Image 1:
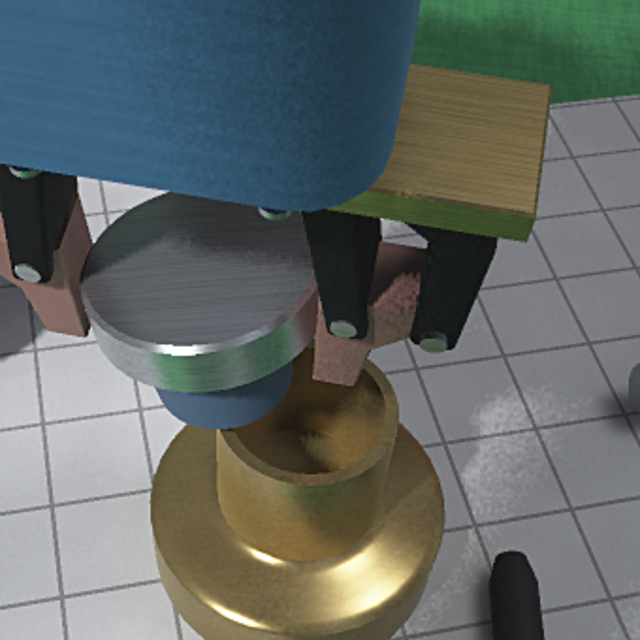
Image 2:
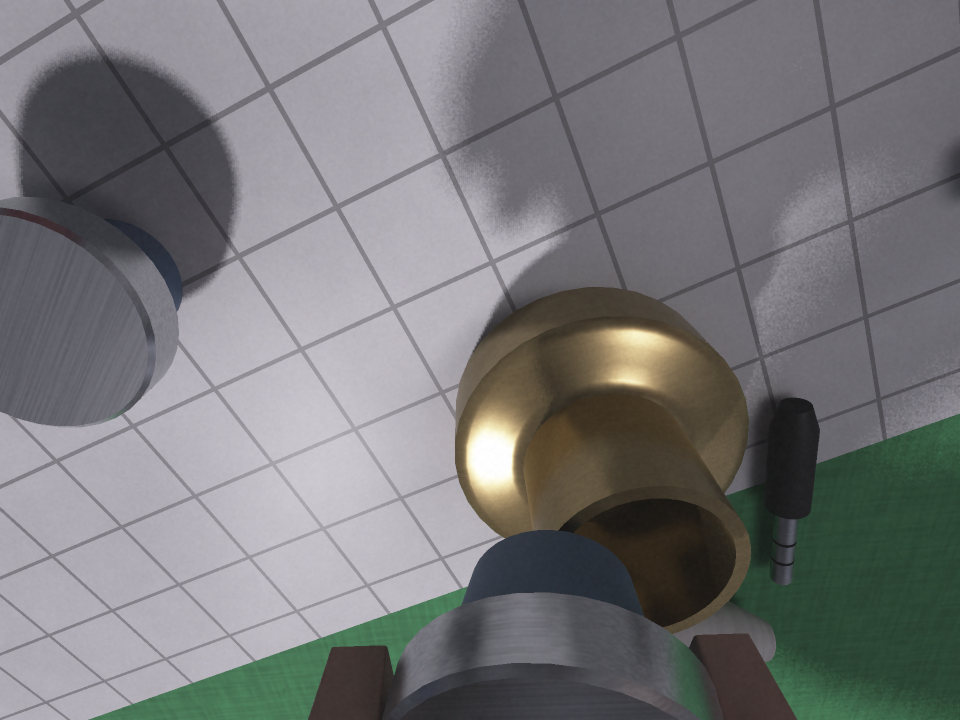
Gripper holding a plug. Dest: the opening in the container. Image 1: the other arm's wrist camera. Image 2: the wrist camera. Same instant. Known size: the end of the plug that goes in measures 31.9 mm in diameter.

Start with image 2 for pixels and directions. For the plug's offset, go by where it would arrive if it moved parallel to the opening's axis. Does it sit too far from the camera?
No.
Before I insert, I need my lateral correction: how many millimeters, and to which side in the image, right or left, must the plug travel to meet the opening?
17.0 mm, right
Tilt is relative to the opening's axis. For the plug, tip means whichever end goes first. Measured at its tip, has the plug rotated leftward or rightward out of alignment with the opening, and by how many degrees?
Rightward, 7.5°
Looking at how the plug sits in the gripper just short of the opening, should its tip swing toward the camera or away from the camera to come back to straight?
Its tip should swing 3.7° toward the camera.
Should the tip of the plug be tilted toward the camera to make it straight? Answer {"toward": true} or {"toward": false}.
{"toward": true}
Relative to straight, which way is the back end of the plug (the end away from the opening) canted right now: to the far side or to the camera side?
Camera side
